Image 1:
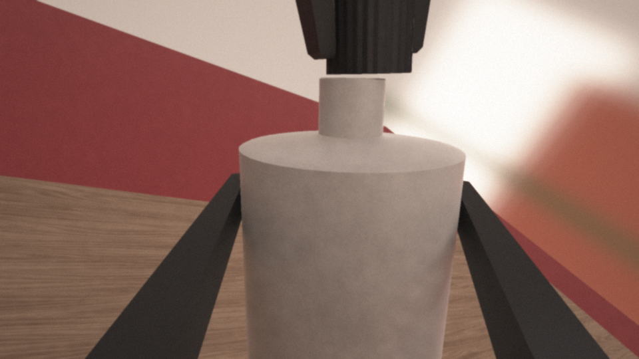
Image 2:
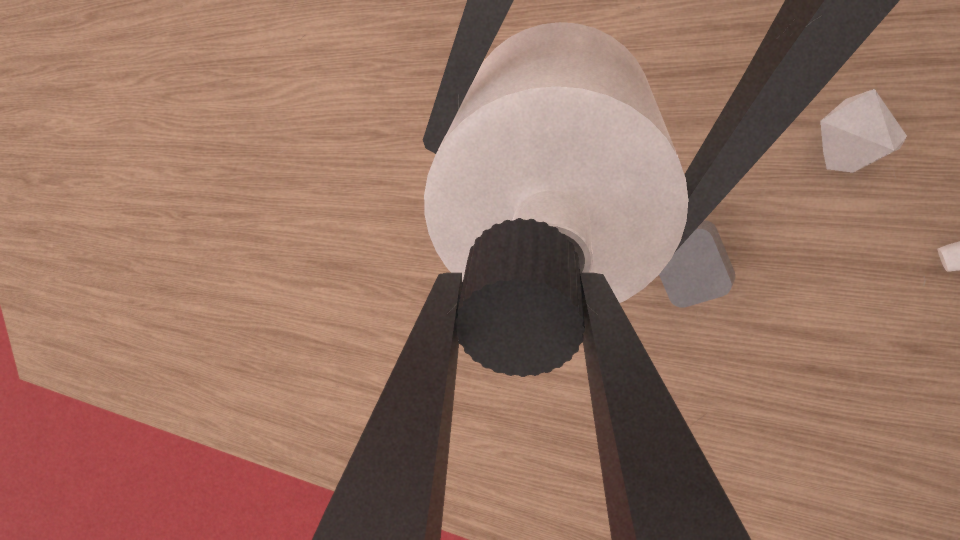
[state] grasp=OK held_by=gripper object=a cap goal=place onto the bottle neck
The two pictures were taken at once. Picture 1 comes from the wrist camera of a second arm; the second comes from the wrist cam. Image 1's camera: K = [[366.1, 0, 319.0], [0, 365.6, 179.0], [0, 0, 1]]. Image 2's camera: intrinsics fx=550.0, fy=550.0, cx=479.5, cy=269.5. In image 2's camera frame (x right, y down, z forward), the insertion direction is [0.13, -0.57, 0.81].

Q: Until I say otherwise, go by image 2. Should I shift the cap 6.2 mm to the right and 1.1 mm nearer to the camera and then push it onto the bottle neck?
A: Yes. It's already straight, so go ahead.
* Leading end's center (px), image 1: (368, 73)
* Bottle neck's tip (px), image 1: (352, 78)
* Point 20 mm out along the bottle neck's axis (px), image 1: (355, 7)
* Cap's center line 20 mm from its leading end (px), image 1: (369, 4)
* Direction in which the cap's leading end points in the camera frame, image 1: [0.02, 0.96, 0.27]
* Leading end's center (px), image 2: (522, 266)
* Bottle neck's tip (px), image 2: (549, 261)
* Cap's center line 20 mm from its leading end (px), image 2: (519, 321)
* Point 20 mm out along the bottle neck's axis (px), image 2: (546, 314)
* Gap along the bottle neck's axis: 1.4 mm
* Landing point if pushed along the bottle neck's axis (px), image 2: (523, 263)
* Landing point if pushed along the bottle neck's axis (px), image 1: (368, 78)
